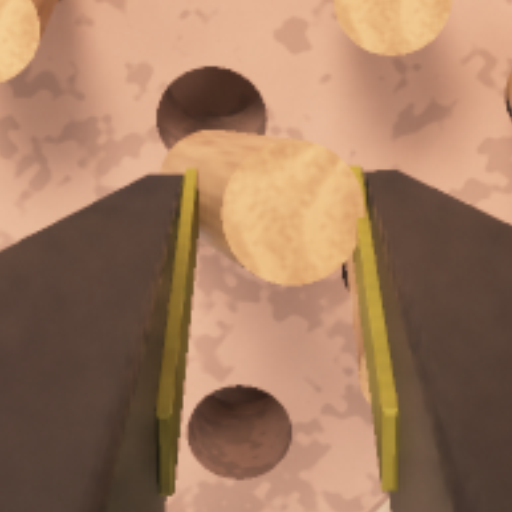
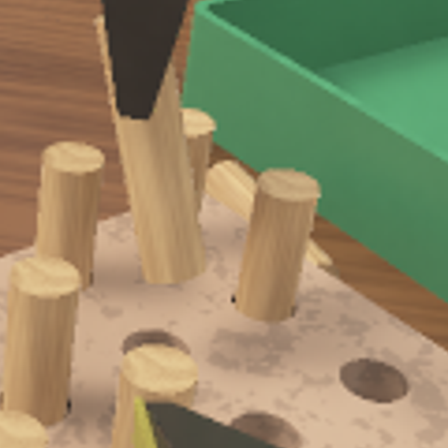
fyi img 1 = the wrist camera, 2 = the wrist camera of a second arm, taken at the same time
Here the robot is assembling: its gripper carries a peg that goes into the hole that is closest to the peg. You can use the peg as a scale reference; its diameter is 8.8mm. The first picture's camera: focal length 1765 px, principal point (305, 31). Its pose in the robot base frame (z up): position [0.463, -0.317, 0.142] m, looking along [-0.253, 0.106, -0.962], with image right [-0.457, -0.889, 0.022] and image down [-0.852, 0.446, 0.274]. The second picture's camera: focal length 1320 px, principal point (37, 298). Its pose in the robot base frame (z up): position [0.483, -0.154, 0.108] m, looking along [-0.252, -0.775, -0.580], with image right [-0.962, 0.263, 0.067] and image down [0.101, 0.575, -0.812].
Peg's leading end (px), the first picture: (212, 184)
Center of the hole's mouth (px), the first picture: (211, 119)
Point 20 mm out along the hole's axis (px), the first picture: (204, 203)
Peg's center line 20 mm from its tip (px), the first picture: (252, 198)
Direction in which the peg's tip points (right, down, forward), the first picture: [-0.19, 0.04, 0.98]
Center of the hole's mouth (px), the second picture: (156, 350)
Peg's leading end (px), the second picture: (175, 271)
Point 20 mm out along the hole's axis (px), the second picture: (174, 230)
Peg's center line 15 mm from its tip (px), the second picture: (156, 166)
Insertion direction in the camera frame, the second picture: [-0.07, 0.81, 0.58]
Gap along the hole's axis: 13.5 mm
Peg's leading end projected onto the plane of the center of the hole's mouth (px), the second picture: (163, 349)
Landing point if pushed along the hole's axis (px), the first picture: (217, 129)
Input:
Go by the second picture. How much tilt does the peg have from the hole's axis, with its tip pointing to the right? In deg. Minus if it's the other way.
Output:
17
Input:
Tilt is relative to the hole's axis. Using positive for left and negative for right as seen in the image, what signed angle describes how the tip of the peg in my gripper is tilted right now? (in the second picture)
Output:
-17°
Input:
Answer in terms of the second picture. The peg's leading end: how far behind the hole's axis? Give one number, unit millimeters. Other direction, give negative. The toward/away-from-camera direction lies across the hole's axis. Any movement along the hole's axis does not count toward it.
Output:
0.4
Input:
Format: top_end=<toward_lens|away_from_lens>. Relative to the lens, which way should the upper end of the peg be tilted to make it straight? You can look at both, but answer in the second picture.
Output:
top_end=toward_lens
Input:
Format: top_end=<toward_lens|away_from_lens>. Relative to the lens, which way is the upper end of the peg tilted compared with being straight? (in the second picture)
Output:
top_end=away_from_lens
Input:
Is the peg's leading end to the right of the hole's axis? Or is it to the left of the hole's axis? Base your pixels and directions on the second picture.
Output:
Right
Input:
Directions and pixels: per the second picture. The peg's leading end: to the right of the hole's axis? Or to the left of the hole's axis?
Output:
Right
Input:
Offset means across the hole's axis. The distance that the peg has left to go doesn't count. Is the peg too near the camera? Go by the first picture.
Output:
No
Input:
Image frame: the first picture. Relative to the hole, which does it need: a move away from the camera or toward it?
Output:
toward
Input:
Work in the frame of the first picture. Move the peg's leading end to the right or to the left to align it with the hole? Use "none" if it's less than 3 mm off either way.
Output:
none
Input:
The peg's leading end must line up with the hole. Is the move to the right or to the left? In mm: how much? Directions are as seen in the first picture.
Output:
0.5 mm left
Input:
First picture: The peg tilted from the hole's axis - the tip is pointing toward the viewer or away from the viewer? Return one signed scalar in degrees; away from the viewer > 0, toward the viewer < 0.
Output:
19
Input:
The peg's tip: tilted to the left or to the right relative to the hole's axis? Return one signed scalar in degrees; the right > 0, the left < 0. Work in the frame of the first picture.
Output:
-8
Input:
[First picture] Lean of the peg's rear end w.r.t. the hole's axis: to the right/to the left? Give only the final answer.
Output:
Right
